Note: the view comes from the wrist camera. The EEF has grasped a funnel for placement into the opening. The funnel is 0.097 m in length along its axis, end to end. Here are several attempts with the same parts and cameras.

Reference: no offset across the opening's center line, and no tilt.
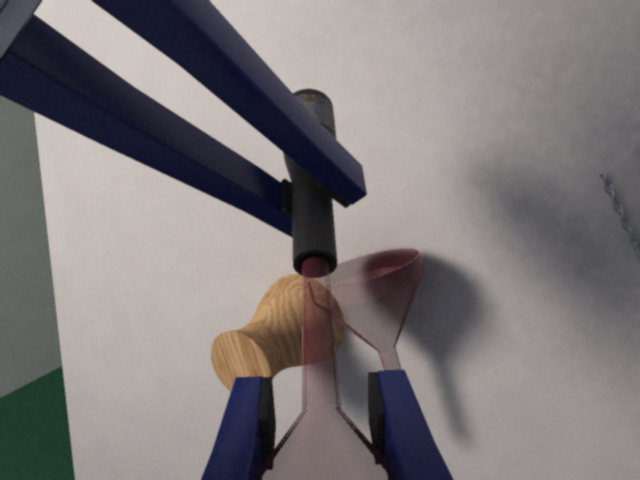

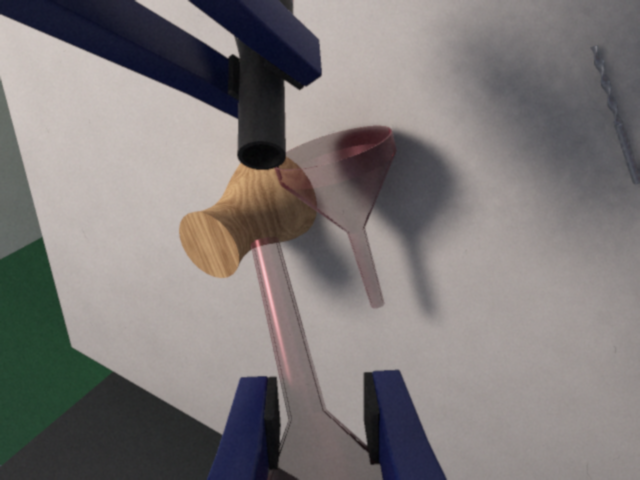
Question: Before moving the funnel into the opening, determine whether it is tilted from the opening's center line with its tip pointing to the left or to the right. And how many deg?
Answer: 13 degrees left
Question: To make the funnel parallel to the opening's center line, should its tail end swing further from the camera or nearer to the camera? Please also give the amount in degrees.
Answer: 8 degrees nearer
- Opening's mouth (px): [261, 156]
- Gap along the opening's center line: 24 mm

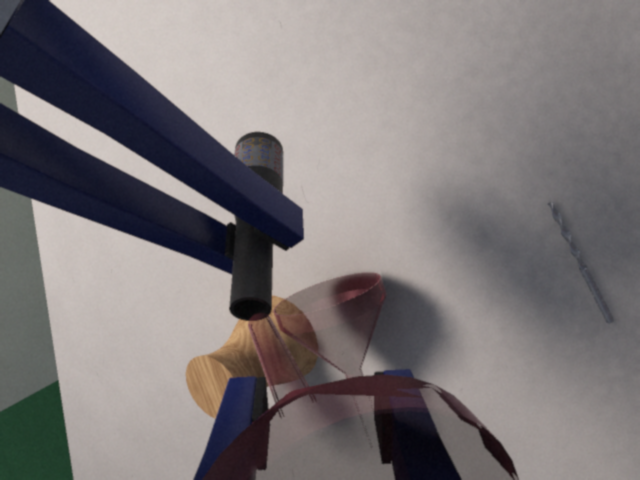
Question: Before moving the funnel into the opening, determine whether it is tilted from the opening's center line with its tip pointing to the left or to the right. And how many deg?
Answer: 12 degrees left
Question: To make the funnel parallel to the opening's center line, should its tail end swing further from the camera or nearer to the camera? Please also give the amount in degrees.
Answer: 31 degrees further
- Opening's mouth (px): [250, 309]
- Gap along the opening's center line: 3 mm

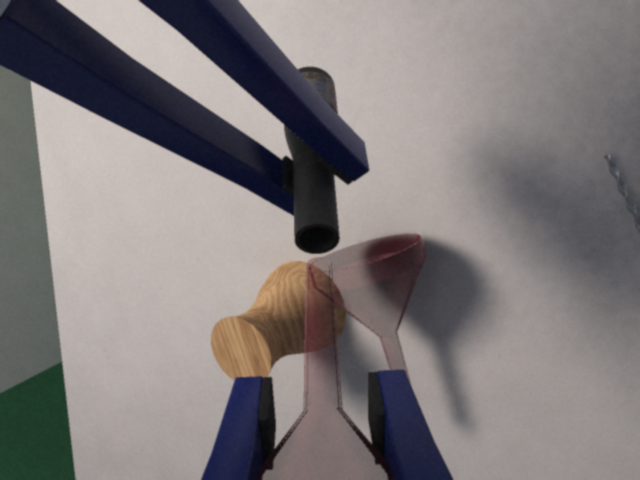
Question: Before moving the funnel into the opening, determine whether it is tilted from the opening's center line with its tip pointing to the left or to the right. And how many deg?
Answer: 1 degree right
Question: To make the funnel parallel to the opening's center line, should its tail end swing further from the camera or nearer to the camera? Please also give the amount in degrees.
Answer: 0 degrees
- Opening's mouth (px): [317, 239]
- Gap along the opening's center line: 5 mm

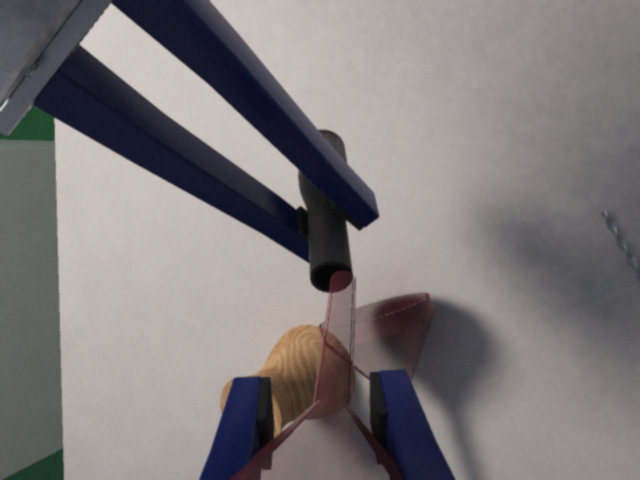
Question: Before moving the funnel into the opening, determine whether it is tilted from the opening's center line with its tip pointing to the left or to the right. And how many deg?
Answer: 8 degrees right
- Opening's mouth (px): [331, 277]
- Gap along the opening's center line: 2 mm

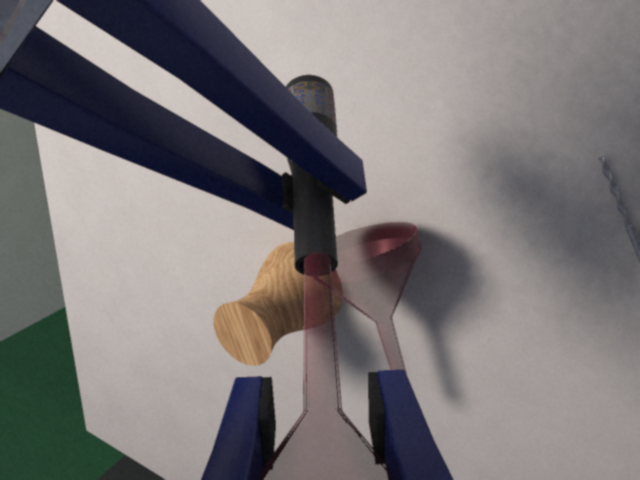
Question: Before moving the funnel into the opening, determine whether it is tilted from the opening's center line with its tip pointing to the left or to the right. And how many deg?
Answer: 1 degree right
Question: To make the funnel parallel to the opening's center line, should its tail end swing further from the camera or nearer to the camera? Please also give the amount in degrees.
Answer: 3 degrees further
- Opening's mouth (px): [316, 265]
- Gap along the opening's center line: 3 mm
